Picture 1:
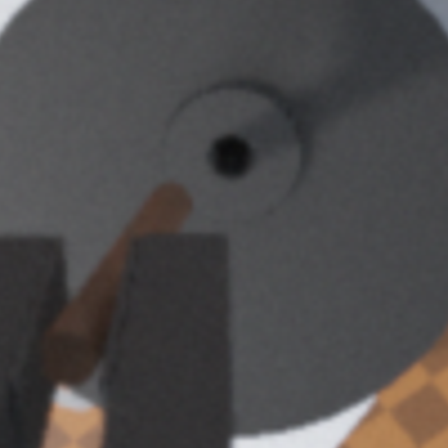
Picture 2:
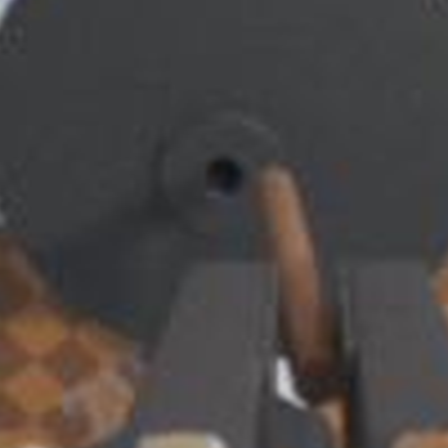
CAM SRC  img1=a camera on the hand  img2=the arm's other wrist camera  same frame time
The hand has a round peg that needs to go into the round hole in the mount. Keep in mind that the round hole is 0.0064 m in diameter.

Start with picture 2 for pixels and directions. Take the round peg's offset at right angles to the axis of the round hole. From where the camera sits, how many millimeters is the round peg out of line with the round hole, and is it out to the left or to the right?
7.7 mm, to the right
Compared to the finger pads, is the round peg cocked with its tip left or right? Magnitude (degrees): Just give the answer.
Left, 6.4°
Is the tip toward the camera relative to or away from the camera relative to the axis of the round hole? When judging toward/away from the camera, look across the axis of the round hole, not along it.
Toward
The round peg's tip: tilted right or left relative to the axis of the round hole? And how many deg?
Left, 6.0°
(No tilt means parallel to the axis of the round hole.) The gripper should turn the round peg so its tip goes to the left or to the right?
So the tip goes to the right.
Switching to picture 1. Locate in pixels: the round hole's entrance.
(231, 156)
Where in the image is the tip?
(170, 203)
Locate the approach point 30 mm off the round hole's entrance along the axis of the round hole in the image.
(224, 212)
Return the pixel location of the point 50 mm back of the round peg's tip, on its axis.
(84, 333)
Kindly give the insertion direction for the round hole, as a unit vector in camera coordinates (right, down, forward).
[0.01, -0.32, 0.95]
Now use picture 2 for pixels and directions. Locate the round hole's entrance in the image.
(222, 177)
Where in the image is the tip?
(272, 187)
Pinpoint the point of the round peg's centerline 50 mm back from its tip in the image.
(310, 351)
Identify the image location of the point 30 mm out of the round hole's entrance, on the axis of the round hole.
(211, 257)
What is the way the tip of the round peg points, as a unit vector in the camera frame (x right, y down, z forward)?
[-0.12, -0.43, 0.89]
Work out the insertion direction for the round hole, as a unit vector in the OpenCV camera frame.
[-0.01, -0.43, 0.90]
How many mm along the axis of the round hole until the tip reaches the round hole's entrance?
13.1 mm
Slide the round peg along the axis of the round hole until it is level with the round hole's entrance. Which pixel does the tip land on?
(273, 156)
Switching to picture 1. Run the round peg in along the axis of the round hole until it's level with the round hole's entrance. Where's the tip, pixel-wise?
(177, 179)
